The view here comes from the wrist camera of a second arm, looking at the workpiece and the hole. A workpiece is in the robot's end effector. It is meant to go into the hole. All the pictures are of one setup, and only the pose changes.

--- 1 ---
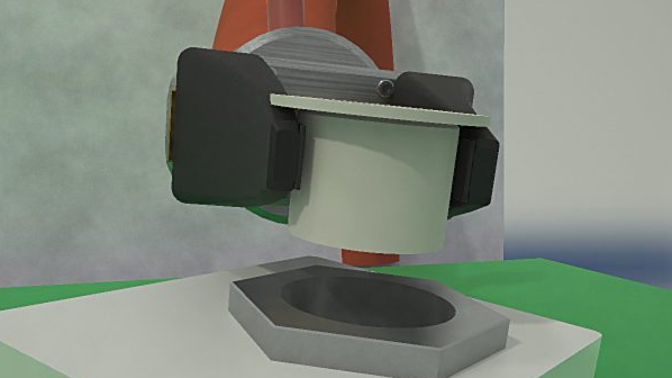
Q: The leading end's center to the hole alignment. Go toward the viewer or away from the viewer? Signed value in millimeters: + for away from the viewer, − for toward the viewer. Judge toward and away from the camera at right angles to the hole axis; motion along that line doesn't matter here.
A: -0.6

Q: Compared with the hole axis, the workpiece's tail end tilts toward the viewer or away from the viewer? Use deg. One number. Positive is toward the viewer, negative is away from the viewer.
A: 0

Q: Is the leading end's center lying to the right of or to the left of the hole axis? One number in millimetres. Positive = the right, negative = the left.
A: -2.1
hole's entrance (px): [367, 299]
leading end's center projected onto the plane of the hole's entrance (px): [358, 297]
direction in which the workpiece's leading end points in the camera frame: [-0.10, 0.97, 0.24]
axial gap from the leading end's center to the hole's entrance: 14.1 mm

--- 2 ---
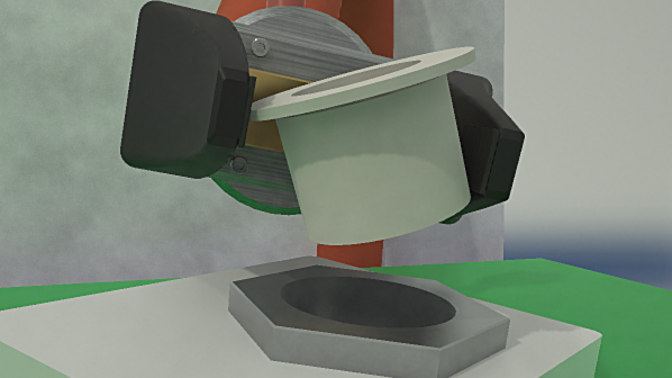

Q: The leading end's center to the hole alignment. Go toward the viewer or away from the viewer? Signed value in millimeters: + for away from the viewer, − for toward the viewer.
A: +7.4

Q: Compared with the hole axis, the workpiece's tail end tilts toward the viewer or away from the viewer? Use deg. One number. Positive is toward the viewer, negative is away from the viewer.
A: +7

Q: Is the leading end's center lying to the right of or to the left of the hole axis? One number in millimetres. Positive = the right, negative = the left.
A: +2.2
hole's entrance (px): [367, 299]
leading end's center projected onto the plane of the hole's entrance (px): [376, 309]
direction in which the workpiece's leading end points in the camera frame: [0.25, 0.92, 0.31]
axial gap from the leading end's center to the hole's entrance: 20.5 mm

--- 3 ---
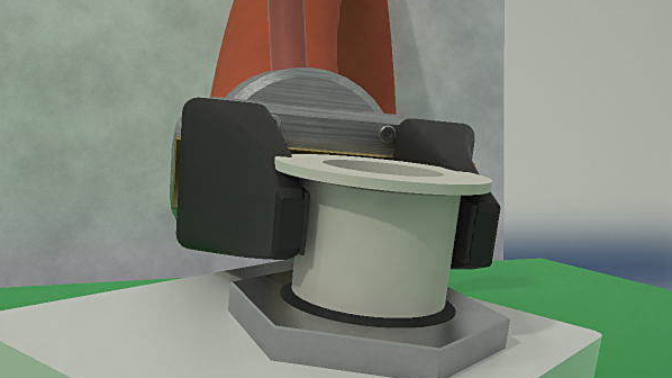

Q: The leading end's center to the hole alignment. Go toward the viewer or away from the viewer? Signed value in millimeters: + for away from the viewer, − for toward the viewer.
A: 0.0

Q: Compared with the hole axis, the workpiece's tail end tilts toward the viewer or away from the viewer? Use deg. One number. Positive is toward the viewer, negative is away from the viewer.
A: 0

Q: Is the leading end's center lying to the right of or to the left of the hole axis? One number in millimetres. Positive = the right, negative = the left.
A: 0.0
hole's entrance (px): [367, 299]
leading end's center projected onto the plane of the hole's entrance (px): [367, 299]
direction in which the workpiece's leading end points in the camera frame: [-0.10, 0.97, 0.24]
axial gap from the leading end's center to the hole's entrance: 1.3 mm

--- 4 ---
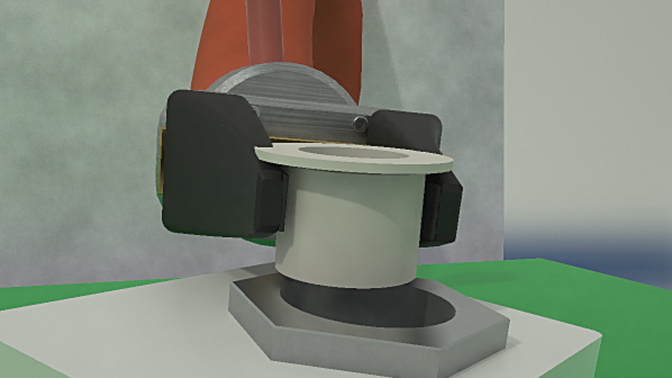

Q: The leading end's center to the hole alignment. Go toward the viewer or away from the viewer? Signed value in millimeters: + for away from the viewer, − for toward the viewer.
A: -15.0

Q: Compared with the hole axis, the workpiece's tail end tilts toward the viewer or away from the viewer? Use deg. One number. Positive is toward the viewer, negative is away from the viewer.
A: +1

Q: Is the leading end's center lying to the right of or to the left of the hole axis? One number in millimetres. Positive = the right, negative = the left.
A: -5.8
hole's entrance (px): [367, 299]
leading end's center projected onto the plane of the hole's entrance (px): [344, 280]
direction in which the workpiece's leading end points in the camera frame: [-0.06, 0.97, 0.25]
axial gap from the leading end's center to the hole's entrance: 2.8 mm

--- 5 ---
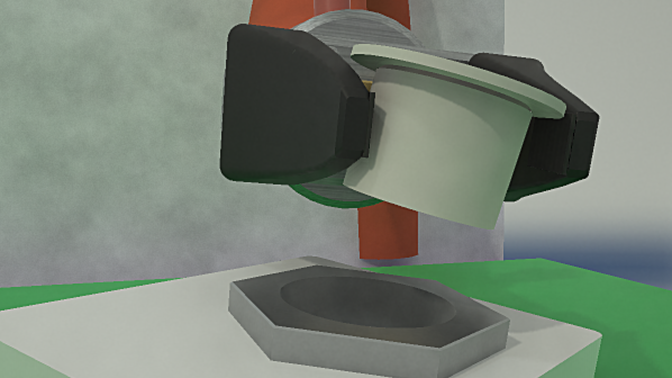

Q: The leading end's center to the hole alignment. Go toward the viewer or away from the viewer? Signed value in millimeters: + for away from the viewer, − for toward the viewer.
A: -2.5

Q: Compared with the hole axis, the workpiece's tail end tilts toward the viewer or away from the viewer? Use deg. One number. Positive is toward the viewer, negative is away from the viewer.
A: -4

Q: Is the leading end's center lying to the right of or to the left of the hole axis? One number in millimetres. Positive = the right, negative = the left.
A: +8.4
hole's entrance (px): [367, 299]
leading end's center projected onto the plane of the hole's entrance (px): [405, 301]
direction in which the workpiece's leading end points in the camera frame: [-0.28, 0.94, 0.18]
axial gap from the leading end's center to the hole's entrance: 21.6 mm

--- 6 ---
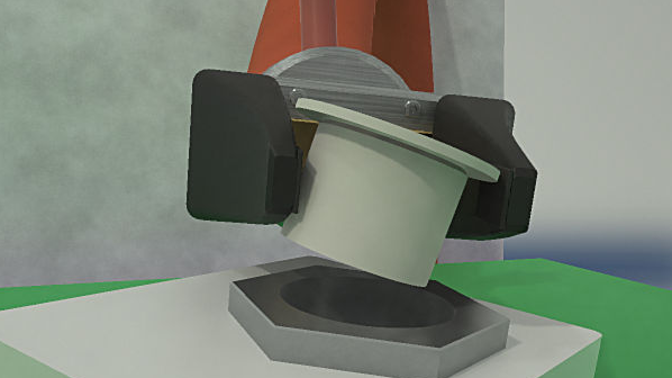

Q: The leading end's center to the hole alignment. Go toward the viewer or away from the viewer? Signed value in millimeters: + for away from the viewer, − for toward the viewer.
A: -0.6

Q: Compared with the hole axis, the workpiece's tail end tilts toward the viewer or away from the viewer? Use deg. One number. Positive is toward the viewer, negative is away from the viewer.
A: -7

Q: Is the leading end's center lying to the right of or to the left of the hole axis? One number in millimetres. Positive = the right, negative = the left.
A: -4.1
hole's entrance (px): [367, 299]
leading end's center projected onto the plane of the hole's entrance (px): [349, 296]
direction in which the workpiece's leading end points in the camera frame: [-0.34, 0.93, 0.13]
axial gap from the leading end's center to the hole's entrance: 8.8 mm

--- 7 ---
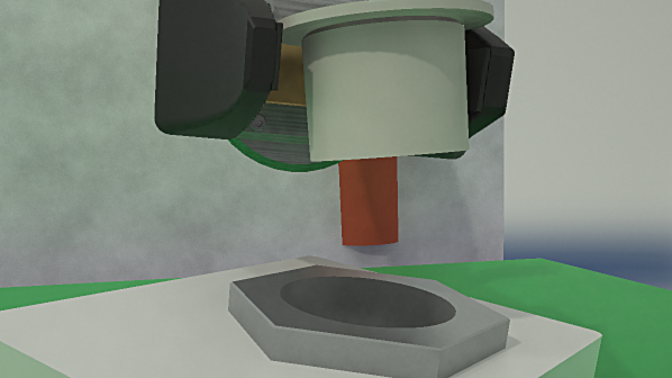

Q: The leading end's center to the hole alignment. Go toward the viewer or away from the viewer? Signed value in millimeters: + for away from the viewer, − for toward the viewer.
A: -3.4

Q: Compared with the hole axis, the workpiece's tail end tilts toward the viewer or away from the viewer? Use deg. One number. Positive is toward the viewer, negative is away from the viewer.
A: -3

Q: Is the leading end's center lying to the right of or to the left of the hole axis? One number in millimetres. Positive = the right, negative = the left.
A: +1.0
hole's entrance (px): [367, 299]
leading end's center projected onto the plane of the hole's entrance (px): [372, 296]
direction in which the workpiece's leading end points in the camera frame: [0.07, 0.98, 0.17]
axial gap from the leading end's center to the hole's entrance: 31.6 mm

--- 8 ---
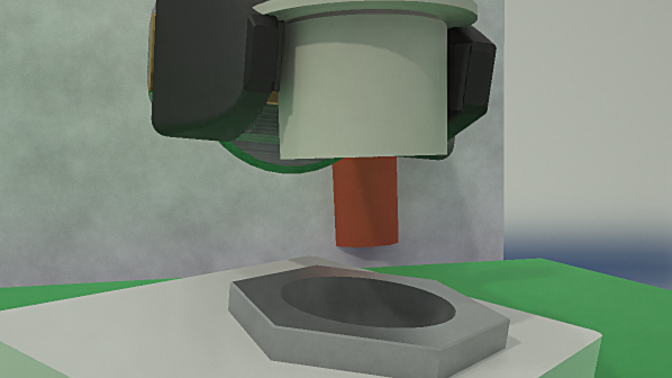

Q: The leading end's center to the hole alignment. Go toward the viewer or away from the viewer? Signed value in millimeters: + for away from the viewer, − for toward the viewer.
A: +4.9

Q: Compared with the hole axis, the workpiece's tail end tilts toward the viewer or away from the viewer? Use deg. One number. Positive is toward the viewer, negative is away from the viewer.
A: -4

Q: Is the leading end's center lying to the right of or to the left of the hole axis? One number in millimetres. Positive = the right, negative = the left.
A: -4.3
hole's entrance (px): [367, 299]
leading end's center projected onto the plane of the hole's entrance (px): [347, 303]
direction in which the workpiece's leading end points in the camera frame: [0.03, 0.99, 0.16]
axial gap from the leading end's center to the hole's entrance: 31.3 mm
